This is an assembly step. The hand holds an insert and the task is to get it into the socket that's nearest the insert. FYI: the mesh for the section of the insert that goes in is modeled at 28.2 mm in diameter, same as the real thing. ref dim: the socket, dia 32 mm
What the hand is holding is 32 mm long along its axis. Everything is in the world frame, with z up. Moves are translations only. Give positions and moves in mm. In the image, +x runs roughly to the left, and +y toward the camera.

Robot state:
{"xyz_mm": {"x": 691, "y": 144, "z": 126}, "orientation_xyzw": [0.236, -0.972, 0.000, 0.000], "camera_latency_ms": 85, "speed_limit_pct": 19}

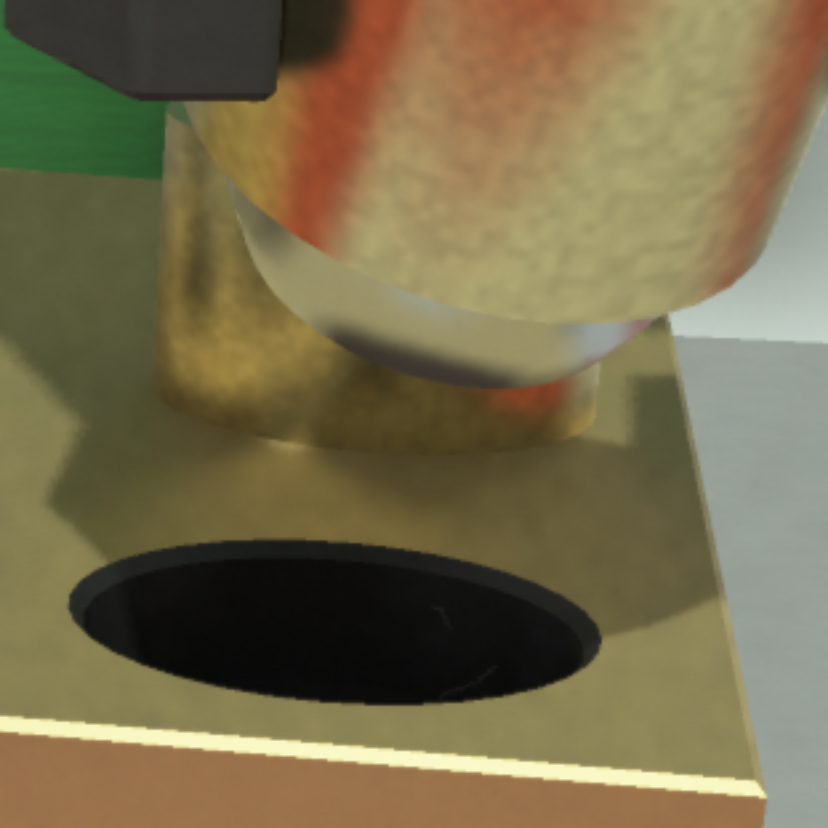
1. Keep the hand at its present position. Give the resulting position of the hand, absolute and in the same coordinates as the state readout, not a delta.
{"x": 691, "y": 144, "z": 126}
